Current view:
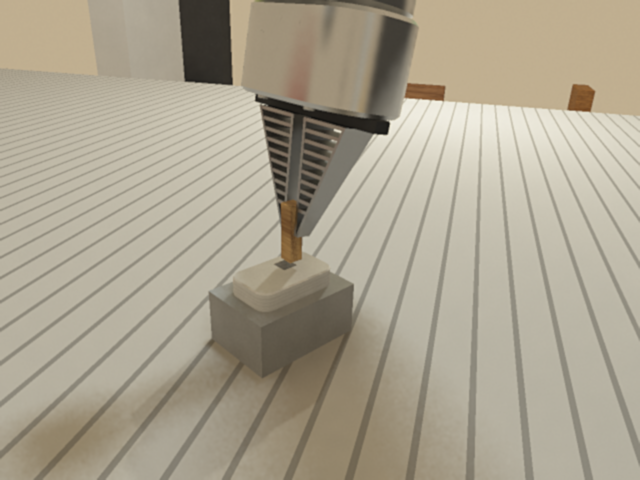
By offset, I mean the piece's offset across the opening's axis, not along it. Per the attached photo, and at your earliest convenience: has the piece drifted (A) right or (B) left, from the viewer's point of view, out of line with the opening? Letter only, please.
A
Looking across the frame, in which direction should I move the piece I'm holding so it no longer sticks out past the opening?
To the left.
